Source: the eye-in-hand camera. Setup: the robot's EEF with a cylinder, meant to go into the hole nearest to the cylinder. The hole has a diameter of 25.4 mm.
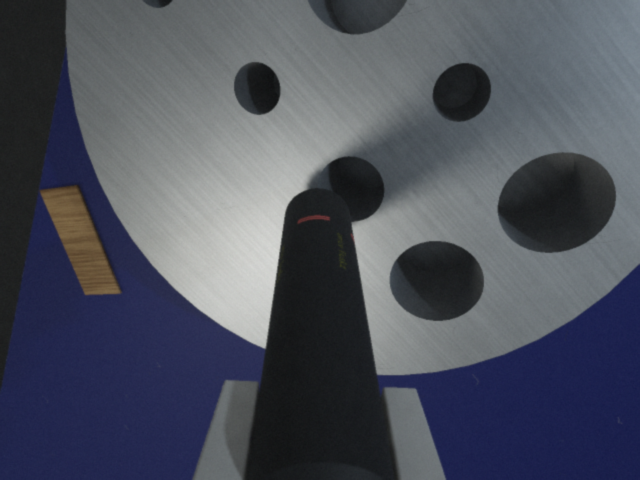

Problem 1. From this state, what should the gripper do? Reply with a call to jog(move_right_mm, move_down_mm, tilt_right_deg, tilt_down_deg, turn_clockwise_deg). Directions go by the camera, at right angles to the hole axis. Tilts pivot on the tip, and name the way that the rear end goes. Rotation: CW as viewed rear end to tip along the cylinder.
jog(10.9, -8.8, -14, -6, 0)
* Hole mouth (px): (350, 190)
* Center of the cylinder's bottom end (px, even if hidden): (317, 216)
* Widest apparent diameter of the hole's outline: 68 px
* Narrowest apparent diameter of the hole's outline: 64 px
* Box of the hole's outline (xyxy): [317, 156, 384, 221]
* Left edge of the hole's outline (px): (317, 187)
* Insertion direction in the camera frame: [0.24, -0.40, 0.89]
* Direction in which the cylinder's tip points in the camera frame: [-0.01, -0.50, 0.86]
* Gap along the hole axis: 0.0069 m
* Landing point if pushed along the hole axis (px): (321, 210)
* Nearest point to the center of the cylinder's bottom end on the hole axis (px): (346, 195)
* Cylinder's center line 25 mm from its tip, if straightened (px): (298, 243)
